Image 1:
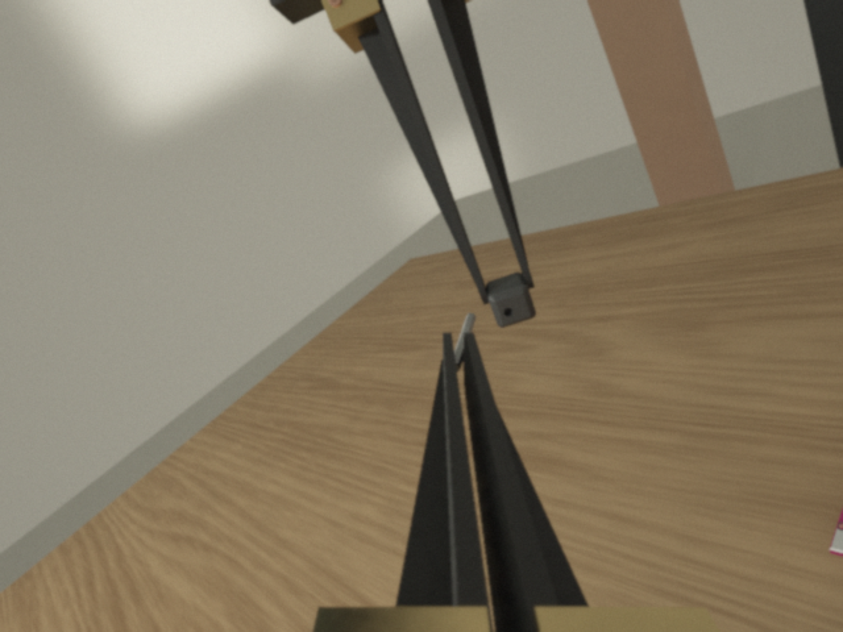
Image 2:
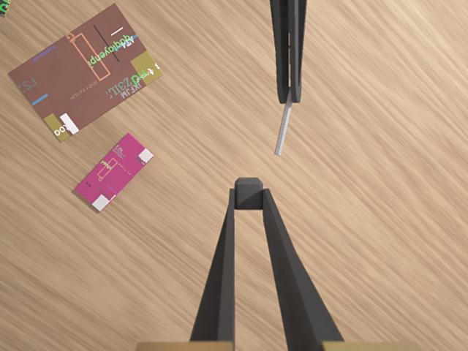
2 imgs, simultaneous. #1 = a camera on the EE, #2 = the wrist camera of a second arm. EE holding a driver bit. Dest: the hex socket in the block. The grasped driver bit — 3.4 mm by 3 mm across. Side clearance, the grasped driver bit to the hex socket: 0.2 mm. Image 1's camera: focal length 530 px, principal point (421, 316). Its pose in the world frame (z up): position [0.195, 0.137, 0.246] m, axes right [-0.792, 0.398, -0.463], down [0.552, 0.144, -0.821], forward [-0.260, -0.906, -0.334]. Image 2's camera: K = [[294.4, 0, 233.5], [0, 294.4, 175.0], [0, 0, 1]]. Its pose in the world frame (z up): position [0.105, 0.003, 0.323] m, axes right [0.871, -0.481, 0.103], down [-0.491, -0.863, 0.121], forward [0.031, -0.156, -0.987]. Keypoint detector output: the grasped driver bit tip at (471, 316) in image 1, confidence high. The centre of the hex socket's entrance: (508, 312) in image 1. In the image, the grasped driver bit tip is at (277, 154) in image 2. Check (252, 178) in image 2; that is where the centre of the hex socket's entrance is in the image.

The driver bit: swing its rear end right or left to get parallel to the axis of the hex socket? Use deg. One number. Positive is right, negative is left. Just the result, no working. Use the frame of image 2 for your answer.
-11
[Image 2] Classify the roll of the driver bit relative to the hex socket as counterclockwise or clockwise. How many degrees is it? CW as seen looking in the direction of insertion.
Unclear from this view: probably between 47 degrees clockwise and 10 degrees clockwise. I'd look again from closer, or from another side.
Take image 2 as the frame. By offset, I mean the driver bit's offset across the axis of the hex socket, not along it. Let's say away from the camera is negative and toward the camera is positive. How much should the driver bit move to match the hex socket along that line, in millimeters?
-8 mm
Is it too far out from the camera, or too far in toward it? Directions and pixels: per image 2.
Too far in toward the camera, 8 mm.
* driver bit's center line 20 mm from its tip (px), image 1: (462, 344)
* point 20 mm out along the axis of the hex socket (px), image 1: (515, 336)
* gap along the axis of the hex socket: 13 mm
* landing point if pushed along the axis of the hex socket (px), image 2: (276, 180)
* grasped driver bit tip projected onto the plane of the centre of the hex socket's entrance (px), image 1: (469, 302)
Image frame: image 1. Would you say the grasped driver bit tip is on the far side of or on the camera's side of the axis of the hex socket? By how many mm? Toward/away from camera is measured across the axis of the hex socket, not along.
7 mm to the camera's side
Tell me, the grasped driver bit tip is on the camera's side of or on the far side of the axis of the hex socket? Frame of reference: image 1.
camera's side
